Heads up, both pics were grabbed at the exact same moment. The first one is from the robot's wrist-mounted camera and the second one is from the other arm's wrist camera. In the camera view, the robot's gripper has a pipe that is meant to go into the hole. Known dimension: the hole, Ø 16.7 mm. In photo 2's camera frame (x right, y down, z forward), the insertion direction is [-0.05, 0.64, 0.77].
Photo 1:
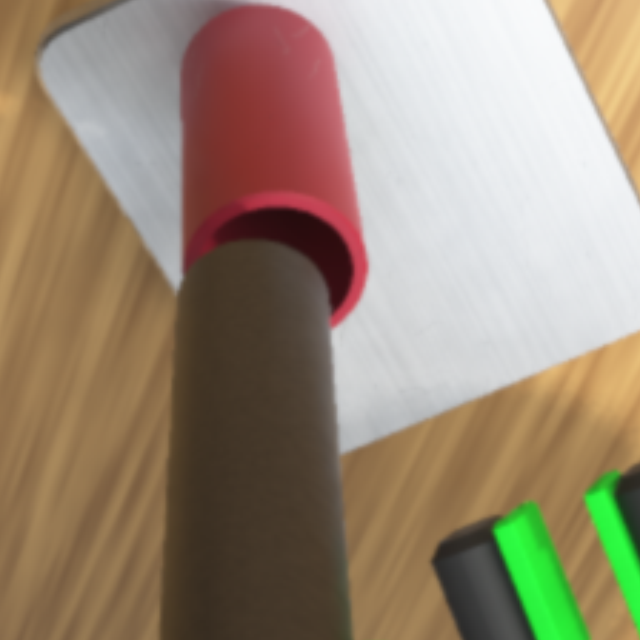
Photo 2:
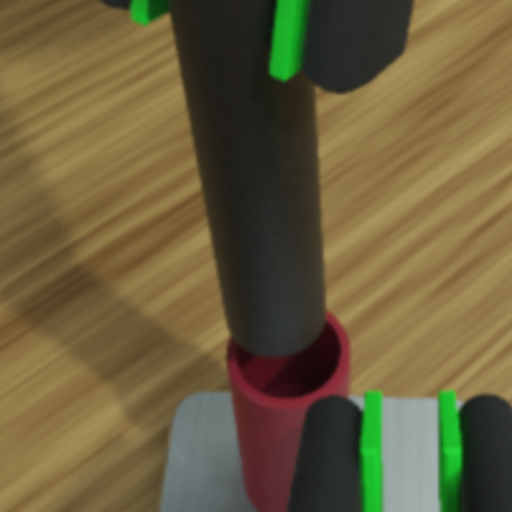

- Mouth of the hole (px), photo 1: [275, 273]
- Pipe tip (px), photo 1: [252, 304]
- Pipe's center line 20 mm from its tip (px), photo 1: [253, 423]
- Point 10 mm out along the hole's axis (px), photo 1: [279, 326]
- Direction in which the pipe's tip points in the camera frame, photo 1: [0.00, -0.53, 0.85]
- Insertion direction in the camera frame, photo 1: [-0.03, -0.52, 0.85]
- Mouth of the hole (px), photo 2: [288, 351]
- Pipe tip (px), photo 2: [276, 313]
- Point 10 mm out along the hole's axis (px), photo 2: [286, 318]
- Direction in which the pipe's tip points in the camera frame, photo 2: [-0.02, 0.65, 0.76]
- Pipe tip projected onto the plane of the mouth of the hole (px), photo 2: [278, 338]
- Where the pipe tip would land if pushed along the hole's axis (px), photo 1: [249, 264]

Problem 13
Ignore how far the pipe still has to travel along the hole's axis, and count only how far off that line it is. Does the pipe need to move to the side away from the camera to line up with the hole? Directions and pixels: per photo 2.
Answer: No

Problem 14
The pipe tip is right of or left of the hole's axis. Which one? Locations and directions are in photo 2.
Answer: Left

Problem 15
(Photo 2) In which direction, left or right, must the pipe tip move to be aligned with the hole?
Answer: Right

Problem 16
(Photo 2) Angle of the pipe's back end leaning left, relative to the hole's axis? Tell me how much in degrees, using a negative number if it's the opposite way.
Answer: 1.5

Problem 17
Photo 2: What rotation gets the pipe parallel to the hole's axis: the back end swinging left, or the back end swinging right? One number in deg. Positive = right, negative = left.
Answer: 1.5

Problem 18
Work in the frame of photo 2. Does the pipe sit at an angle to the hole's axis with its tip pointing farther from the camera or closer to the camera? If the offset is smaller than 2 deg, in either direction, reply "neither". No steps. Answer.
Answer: neither

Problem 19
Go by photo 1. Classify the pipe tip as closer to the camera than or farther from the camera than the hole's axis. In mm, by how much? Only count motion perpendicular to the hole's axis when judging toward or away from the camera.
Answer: 1.4 mm closer

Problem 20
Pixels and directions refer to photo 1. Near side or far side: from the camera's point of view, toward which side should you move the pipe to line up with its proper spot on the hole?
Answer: Far side
